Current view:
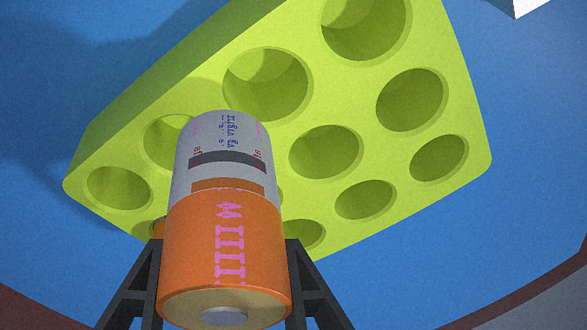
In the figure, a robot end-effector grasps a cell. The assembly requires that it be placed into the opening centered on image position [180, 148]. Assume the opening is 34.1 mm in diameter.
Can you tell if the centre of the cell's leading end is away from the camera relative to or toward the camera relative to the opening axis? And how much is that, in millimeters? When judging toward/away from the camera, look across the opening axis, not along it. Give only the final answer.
toward, 23.0 mm
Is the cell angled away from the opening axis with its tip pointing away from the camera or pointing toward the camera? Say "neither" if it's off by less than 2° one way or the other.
neither
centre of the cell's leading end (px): (224, 147)
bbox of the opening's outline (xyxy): [142, 117, 219, 175]
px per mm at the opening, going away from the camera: 1.7
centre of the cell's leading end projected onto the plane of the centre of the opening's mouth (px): (224, 109)
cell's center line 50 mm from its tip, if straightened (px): (224, 275)
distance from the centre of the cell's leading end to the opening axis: 28.5 mm
